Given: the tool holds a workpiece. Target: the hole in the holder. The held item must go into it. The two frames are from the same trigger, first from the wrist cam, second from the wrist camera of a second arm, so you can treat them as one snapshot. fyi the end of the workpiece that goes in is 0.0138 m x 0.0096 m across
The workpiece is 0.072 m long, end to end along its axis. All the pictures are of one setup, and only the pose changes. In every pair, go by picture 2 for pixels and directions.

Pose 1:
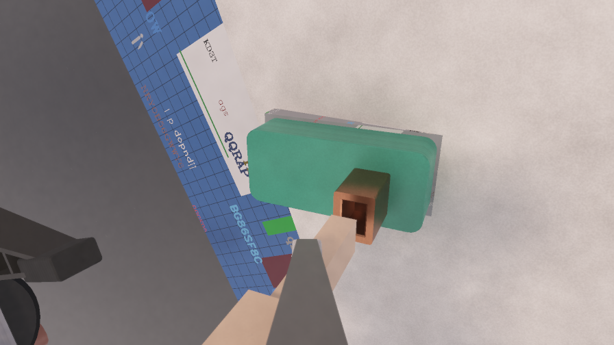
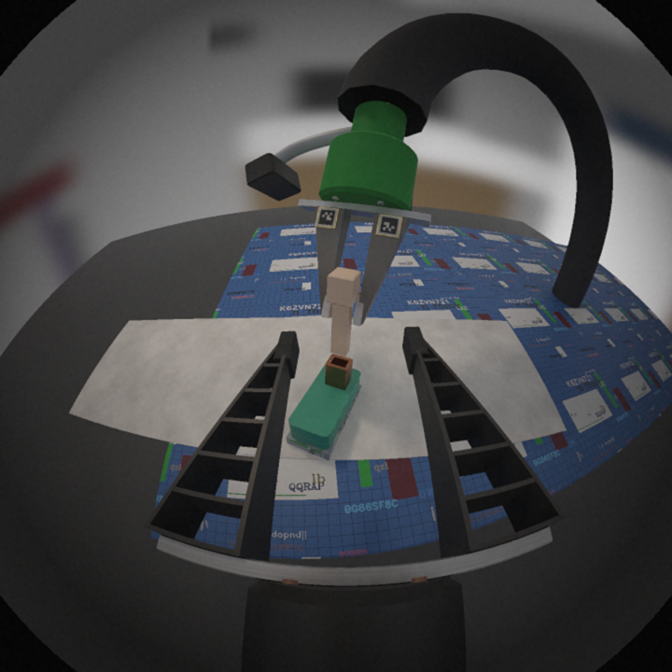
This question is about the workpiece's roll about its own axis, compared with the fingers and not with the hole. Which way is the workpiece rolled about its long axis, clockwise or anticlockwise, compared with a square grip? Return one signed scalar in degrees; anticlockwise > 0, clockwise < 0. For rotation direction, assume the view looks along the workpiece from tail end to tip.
0.0
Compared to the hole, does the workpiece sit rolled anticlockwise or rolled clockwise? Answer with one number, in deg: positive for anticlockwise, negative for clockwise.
0.0
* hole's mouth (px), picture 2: (339, 361)
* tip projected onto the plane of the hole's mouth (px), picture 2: (339, 361)

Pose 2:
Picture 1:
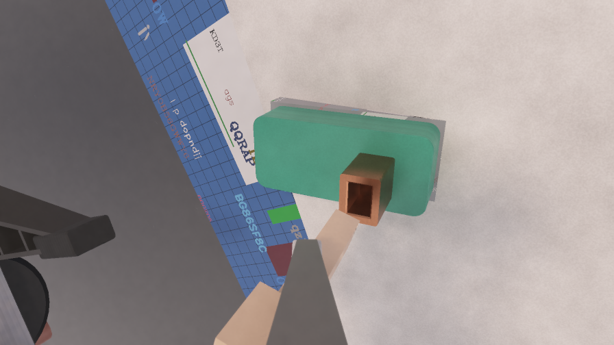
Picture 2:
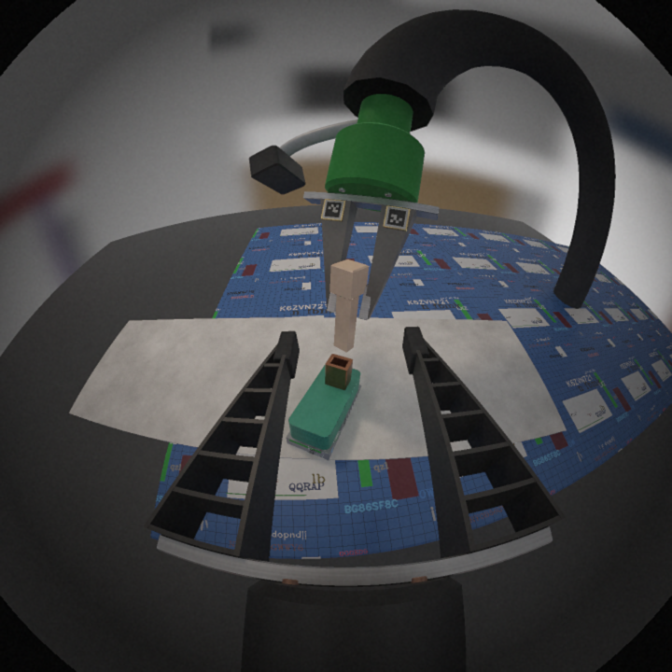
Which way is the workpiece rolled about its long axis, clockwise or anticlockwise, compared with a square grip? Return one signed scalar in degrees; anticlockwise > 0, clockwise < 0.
-17.9
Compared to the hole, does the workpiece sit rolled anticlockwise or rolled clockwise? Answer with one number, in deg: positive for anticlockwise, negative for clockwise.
-17.9
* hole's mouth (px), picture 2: (339, 361)
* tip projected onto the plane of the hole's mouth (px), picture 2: (342, 363)

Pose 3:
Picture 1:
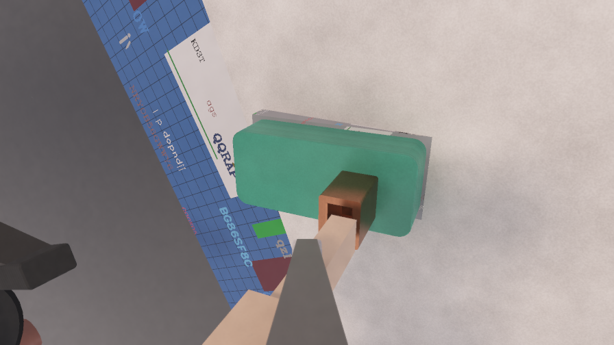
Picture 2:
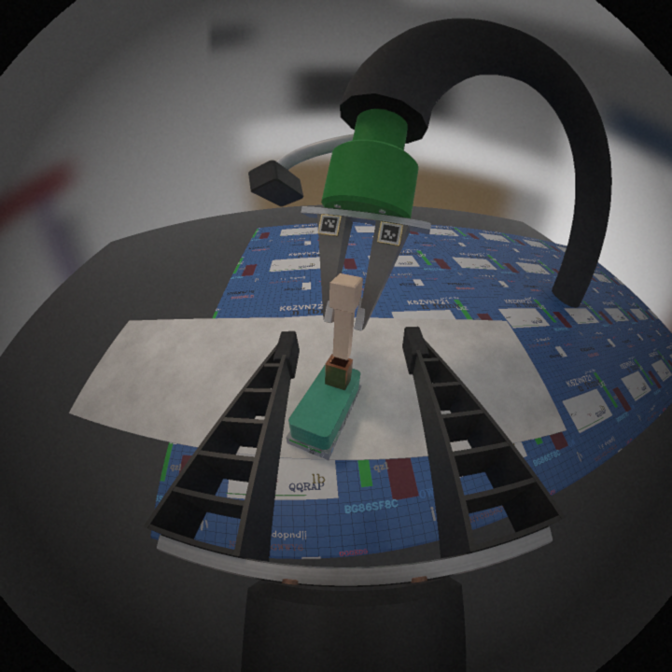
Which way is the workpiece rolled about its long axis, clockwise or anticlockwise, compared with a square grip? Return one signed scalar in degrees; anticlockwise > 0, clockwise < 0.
0.0
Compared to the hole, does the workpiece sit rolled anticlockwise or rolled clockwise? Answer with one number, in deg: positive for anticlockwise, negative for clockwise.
0.0
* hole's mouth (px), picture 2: (339, 361)
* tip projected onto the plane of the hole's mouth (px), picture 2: (341, 359)

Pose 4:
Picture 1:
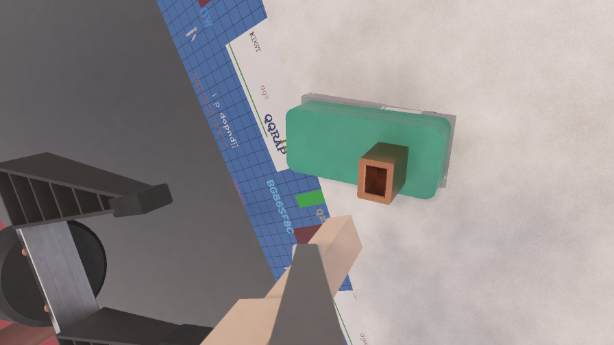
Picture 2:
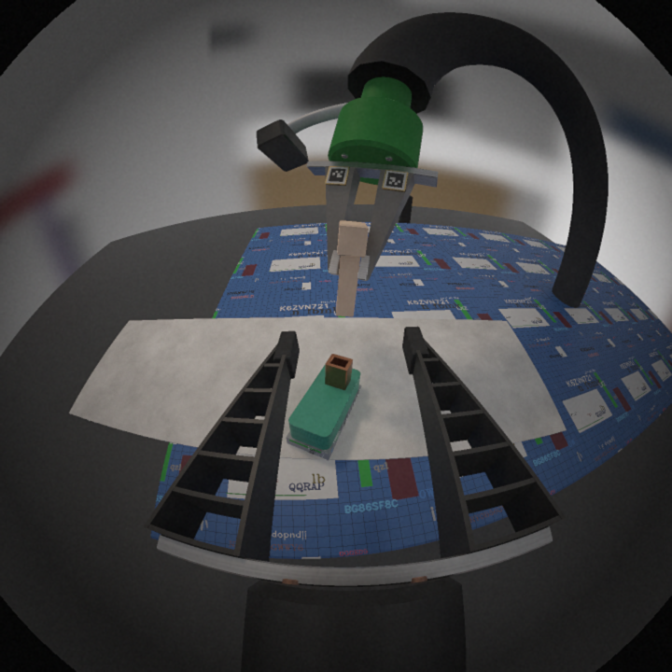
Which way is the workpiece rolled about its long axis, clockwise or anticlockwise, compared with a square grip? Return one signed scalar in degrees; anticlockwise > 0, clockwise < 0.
21.7
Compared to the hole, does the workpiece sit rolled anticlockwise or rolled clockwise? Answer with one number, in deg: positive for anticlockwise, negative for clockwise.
21.6
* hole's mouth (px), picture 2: (339, 361)
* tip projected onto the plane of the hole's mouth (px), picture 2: (341, 358)

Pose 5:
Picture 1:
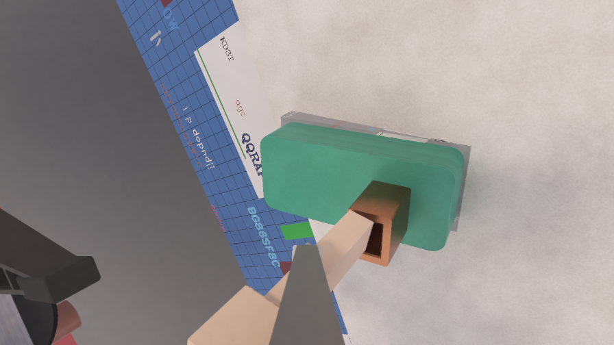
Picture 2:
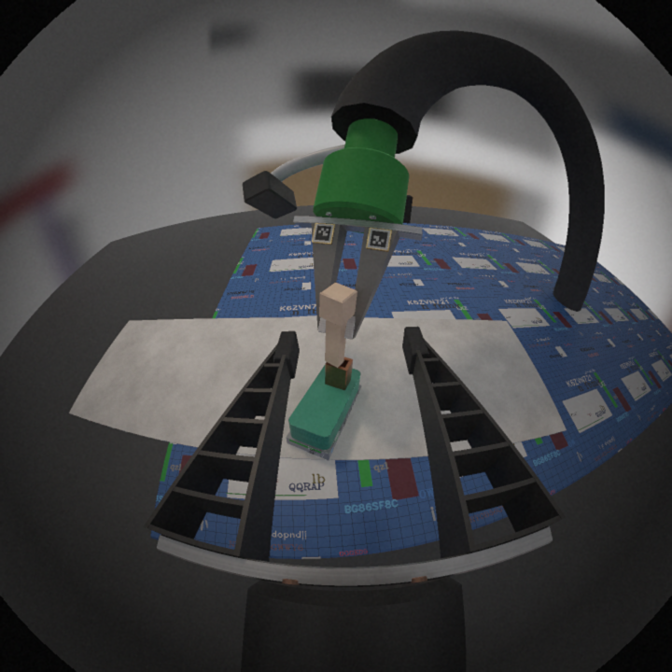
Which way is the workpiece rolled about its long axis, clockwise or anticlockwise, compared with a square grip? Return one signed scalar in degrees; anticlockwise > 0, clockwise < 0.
-12.4
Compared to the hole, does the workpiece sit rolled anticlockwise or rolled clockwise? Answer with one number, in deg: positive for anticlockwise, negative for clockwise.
-12.0
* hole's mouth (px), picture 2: (339, 361)
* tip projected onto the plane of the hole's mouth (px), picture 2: (334, 362)

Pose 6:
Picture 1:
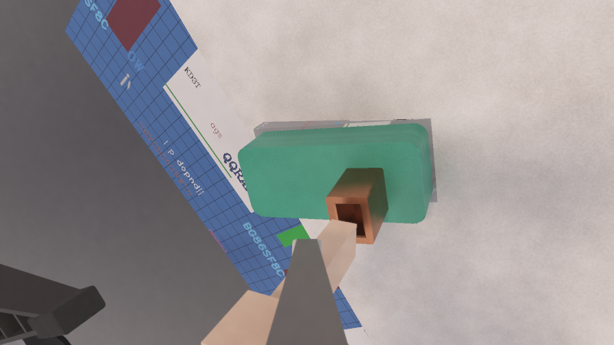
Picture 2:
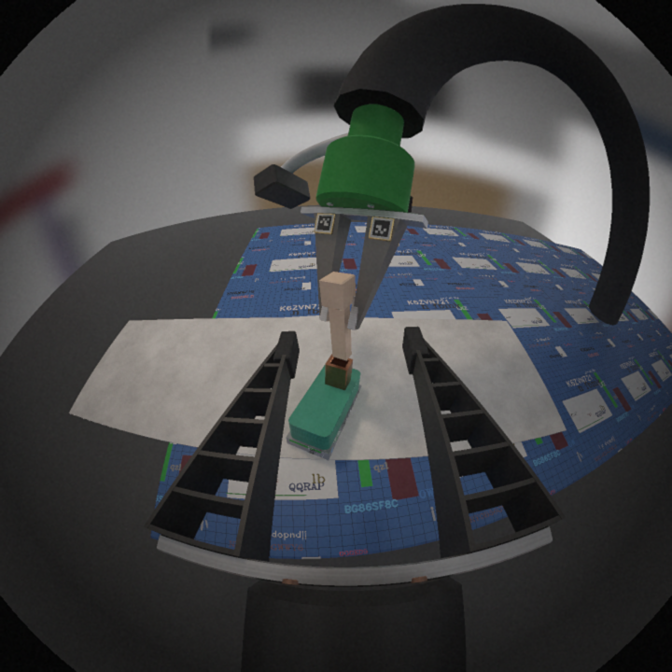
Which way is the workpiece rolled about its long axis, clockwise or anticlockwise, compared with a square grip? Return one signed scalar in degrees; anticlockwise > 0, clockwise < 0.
1.6
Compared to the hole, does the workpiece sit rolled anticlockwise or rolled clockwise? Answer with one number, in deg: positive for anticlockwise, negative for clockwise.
-8.8
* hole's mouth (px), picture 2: (339, 361)
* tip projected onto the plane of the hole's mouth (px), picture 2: (341, 362)
